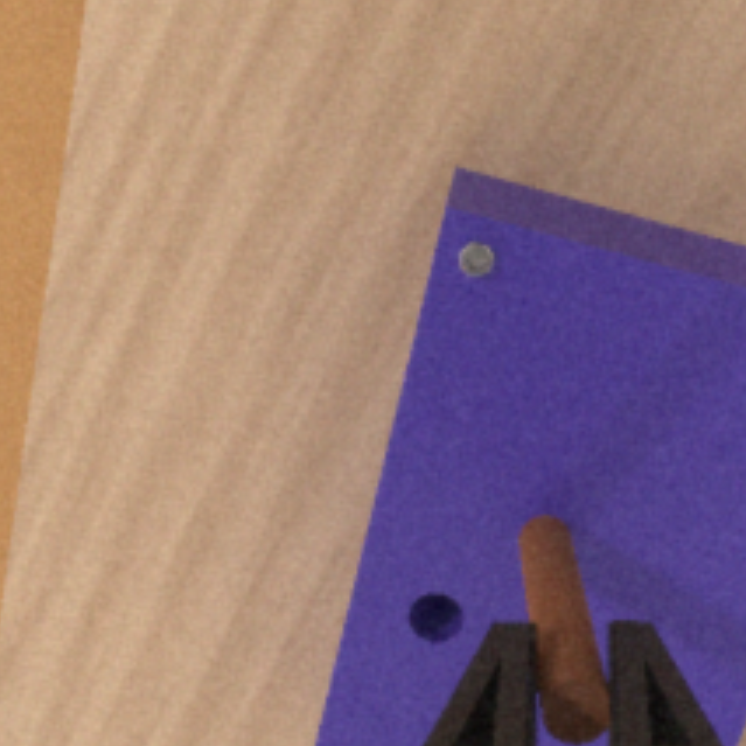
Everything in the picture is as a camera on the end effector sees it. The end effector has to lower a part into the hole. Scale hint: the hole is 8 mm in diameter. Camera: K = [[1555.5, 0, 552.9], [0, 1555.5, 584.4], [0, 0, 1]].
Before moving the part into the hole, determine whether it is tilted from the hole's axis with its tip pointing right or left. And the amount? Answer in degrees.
2 deg left
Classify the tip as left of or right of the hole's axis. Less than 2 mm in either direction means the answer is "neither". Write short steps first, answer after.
Tip at [545, 540], hole at [436, 618]
Gap along the axis ≈ 1.9 mm
Pushed straight in, it lands at [544, 535]
Its miss has a component of 104.9 px right
Scale that way ≈ 6.95 px/mm
Offset = 104.9 / 6.95 = 15.1 mm
Answer: right
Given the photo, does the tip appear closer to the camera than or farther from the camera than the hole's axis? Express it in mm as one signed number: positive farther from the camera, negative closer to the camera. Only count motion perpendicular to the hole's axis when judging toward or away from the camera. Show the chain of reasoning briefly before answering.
Tip at [545, 540], hole at [436, 618]
Gap along the axis ≈ 1.9 mm
Pushed straight in, it lands at [544, 535]
Its miss has a component of 87.3 px closer to the camera
Scale that way ≈ 6.32 px/mm
Offset = 87.3 / 6.32 = 13.8 mm
Answer: -13.8
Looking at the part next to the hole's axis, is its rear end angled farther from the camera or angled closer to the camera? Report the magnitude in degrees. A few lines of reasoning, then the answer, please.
Tip at [545, 540]
50 mm back along its center line: [569, 671]
If it were straight, that would be at [550, 716]
The difference has a component of 44.2 px closer to the camera
At about 7.89 px/mm, that's 44.2 / 7.89 = 5.6 mm
Its rear end leans asin(5.6 / 50) = 6° that way, so its tip points farther from the camera
Answer: 6 deg closer
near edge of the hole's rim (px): [436, 593]
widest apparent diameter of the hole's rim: 55 px
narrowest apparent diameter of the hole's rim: 49 px
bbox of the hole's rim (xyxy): [408, 593, 463, 642]
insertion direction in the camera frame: [-0.02, -0.42, 0.91]
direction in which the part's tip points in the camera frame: [-0.06, -0.32, 0.95]
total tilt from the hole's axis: 7 deg
